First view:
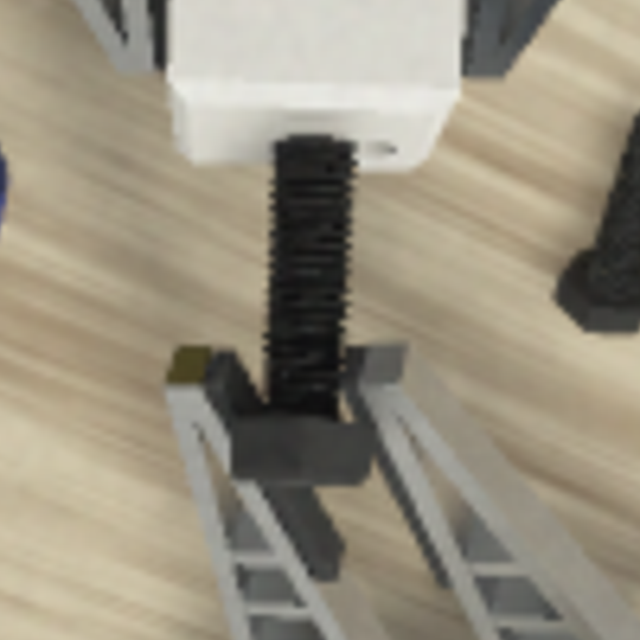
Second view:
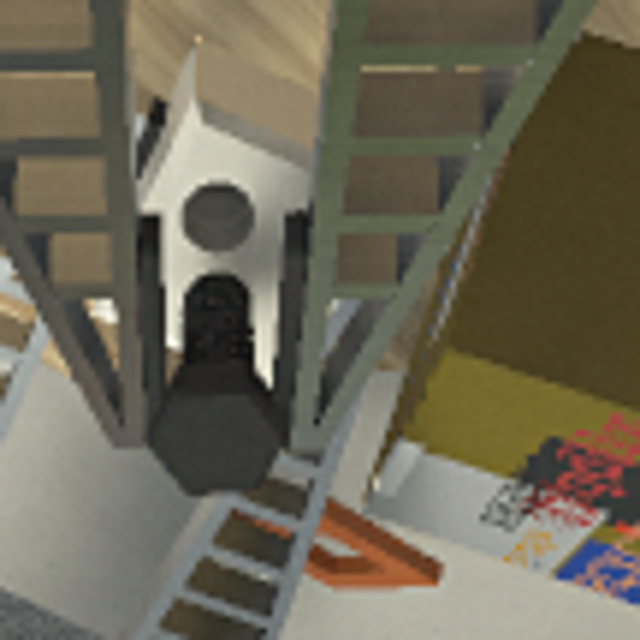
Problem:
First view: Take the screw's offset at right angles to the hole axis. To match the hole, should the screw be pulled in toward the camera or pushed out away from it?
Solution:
Pushed out

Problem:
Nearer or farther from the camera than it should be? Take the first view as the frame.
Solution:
nearer

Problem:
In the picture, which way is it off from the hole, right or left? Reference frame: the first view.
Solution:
left

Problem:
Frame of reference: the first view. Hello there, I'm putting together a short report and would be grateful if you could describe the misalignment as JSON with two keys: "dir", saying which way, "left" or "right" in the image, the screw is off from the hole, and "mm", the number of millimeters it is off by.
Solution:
{"dir": "left", "mm": 3.6}
